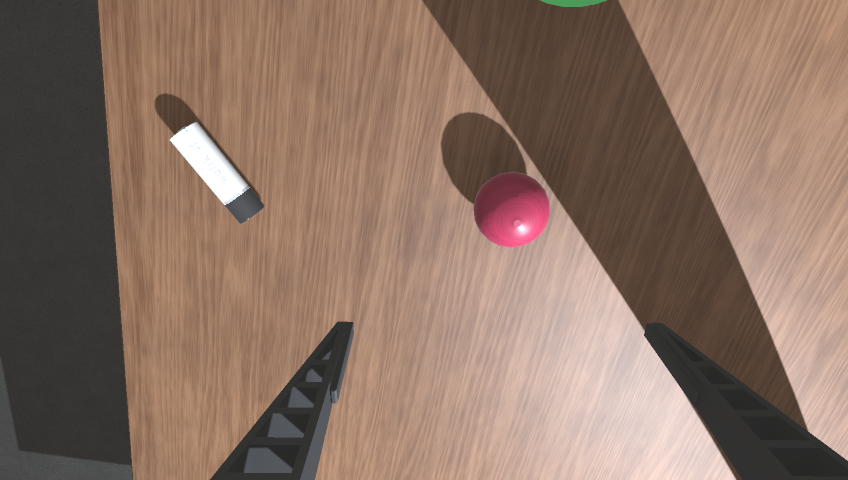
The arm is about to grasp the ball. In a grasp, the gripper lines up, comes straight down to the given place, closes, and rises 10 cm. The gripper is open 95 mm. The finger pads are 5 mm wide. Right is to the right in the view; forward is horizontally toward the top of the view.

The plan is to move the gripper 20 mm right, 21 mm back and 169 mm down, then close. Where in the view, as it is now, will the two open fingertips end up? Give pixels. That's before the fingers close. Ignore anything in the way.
[421, 210] and [565, 211]

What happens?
It's held firmly, and lifts cleanly.

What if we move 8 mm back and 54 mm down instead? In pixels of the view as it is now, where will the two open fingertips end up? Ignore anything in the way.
[371, 273] and [591, 274]

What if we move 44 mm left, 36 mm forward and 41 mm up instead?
[120, 291] and [547, 292]

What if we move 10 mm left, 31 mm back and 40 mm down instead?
[347, 336] and [571, 337]

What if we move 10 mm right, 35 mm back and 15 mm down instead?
[390, 384] and [638, 385]
